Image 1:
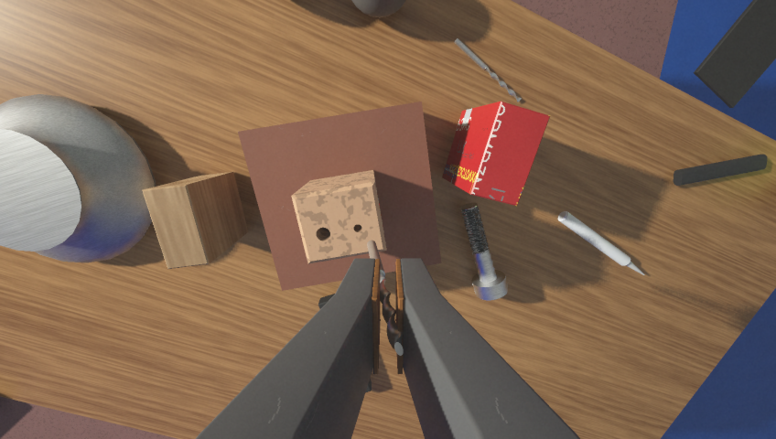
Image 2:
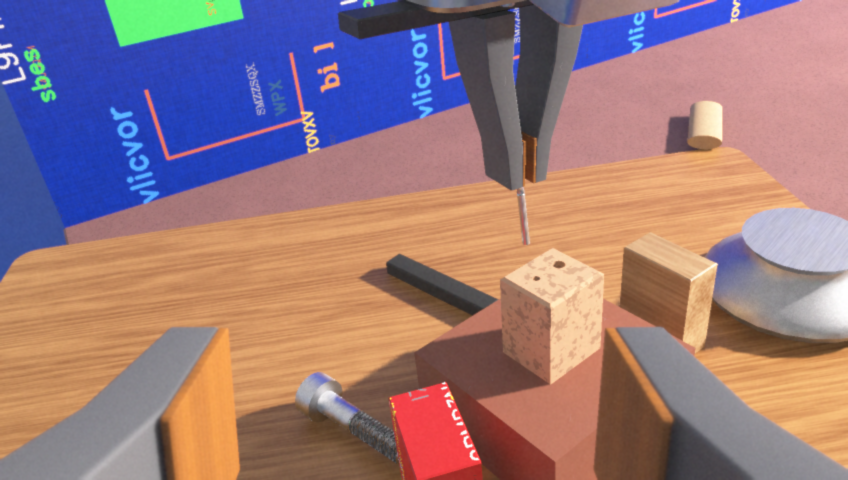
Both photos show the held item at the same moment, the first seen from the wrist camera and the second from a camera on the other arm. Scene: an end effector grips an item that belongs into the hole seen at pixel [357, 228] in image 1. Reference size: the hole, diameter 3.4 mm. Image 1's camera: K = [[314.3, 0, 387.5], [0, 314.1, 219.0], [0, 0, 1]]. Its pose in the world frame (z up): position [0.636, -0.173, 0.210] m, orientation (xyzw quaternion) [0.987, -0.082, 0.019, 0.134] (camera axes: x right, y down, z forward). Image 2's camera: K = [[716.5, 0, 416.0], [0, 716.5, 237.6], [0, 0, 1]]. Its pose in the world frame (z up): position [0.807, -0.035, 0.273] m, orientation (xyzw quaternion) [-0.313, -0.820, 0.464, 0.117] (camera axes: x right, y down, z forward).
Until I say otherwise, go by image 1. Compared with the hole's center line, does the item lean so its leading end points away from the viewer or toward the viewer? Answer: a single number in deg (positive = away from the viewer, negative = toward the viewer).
0
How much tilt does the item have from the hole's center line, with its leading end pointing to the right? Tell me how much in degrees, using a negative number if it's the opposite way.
-5
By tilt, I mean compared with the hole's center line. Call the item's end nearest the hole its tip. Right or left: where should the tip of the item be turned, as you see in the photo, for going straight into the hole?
right
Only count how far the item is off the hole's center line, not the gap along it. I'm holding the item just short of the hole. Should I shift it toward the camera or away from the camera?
I should shift it away from the camera.
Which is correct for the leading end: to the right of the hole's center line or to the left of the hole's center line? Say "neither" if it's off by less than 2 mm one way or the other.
right
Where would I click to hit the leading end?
(371, 244)
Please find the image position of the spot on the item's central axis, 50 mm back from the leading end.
(394, 333)
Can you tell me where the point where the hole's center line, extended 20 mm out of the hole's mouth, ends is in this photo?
(356, 245)
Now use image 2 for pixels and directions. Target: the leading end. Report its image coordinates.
(526, 243)
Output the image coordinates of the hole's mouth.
(536, 278)
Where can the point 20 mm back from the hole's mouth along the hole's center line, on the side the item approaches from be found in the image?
(535, 239)
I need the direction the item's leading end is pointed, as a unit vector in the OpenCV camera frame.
[0.17, 0.81, 0.56]
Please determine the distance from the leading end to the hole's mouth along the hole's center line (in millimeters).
20.5 mm
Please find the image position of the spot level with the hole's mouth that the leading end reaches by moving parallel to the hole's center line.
(526, 283)
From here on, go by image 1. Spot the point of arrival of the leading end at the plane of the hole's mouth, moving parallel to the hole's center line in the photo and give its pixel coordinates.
(370, 227)
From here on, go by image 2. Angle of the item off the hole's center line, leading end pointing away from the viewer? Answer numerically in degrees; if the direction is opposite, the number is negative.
2
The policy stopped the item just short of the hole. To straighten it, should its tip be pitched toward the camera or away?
Its tip should be pitched toward the camera.
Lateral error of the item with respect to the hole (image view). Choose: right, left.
Left
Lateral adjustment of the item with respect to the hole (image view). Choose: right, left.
Right
